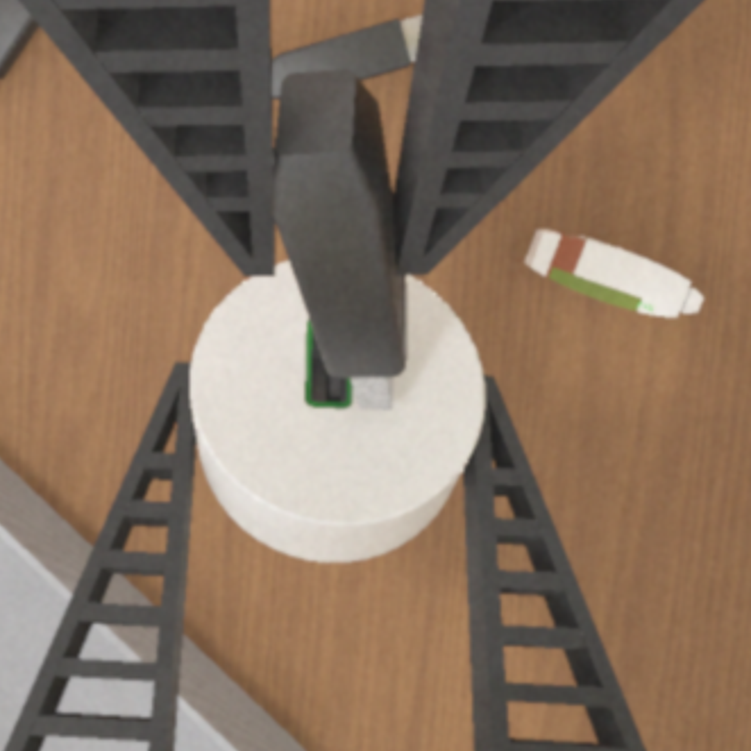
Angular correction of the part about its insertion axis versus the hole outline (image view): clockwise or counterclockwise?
counterclockwise
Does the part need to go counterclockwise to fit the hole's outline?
Yes
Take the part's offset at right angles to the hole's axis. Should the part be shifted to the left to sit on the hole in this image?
Yes
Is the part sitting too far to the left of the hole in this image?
No
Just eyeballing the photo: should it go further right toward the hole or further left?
It should go further left.
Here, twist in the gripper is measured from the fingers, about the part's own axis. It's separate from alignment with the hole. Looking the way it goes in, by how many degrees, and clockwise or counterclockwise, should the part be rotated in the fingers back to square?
It should be rotated 6° counterclockwise back to square.
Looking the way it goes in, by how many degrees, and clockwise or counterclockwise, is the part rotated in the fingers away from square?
It's rotated 6° clockwise away from square.
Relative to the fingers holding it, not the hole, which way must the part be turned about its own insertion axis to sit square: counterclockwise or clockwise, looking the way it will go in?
Counterclockwise
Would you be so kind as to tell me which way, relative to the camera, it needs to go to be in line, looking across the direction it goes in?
Away from the camera
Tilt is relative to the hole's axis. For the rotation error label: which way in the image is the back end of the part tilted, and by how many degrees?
Left, 12°
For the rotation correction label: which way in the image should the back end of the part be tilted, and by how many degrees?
Right, 12°
